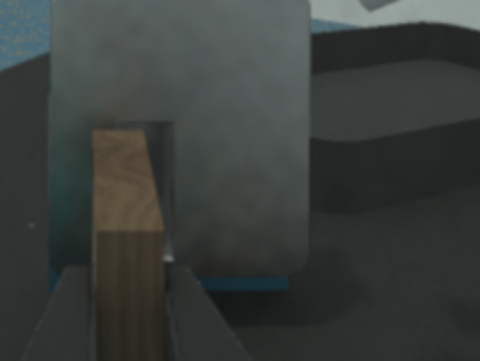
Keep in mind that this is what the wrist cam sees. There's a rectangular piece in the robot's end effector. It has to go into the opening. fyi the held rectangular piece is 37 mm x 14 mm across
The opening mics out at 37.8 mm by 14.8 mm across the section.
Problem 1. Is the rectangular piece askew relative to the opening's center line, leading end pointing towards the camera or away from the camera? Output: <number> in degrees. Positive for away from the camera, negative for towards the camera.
-1
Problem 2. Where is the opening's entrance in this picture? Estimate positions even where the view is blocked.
[144, 190]
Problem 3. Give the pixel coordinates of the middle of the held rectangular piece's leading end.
[117, 196]
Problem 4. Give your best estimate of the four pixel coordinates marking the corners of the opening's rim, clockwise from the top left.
[118, 124], [170, 124], [170, 257], [118, 257]
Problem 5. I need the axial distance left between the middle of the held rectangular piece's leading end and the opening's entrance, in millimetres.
2 mm
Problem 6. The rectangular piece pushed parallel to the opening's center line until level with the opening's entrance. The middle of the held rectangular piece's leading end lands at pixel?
[117, 192]
